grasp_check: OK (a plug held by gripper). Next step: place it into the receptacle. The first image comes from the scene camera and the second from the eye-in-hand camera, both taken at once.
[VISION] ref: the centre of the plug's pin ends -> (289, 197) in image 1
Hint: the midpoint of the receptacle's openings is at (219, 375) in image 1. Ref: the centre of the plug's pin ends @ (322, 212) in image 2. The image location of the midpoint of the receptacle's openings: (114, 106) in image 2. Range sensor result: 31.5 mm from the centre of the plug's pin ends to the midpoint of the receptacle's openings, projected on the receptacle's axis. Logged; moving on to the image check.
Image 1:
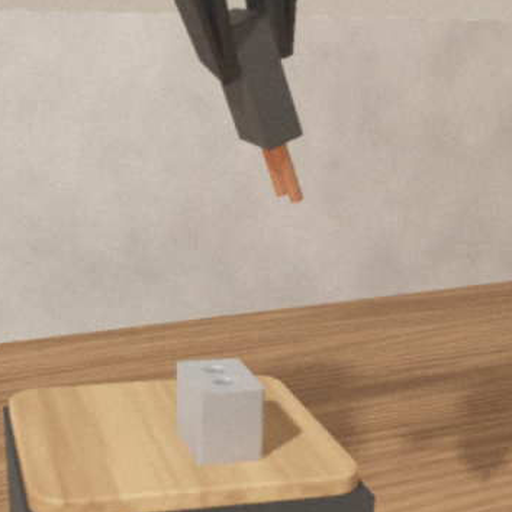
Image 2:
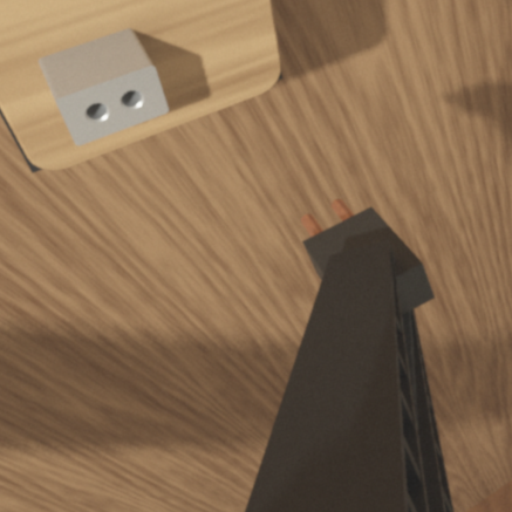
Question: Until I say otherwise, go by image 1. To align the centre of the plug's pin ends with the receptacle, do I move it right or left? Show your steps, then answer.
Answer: Tip at (289, 197), receptacle at (219, 375)
Gap along the axis ≈ 31.5 mm
Pushed straight in, it lands at (285, 327)
Its miss has a component of 64.1 px right
Scale that way ≈ 4.37 px/mm
Offset = 64.1 / 4.37 = 14.7 mm
Final answer: left
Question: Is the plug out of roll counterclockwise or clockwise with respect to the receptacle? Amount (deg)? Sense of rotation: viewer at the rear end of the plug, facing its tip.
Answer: counterclockwise, 7°
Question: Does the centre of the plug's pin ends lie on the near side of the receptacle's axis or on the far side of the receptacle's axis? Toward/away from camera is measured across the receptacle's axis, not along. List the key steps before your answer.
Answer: Image 1: tip at (289, 197), receptacle at (219, 375)
Image 2: tip at (322, 212), receptacle at (114, 106)
Let g be the gap along the axis, d the offset away from image 1's camera, and s the offset to the right in image 1
s ≈ 14.7 mm
In image 1 it looks 42.1 mm out along the axis: 0.95 g + 0.31 d - 0.01 s = 42.1
In image 2 it looks 31.6 mm across the axis (right is positive): 0.94 d - 0.35 s = 31.6
Solving: g = 31.7 mm, d = 39.1 mm
Final answer: far side
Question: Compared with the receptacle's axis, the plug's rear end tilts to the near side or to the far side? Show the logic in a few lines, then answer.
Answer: If it were straight, the plug would be seen about 81° from end-on
It's seen about 70° from end-on
Its rear end leans 81 - 70 = 11° to the near side, so its tip points to the far side
Final answer: near side
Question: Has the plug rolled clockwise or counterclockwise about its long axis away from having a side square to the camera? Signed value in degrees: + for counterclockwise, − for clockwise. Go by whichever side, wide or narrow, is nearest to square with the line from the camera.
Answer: 20
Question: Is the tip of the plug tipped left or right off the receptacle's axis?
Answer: right
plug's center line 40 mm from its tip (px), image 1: (235, 27)
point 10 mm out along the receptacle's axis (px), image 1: (219, 329)
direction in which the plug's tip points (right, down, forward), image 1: [0.31, 0.79, 0.52]
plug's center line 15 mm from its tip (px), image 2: (343, 239)
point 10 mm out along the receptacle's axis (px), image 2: (128, 133)
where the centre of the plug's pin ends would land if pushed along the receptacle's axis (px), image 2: (268, 132)
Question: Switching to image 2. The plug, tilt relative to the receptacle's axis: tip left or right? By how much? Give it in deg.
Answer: 0°
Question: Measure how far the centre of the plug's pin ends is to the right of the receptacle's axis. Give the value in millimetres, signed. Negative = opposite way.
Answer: 28.0
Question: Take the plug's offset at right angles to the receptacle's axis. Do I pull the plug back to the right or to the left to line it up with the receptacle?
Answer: left
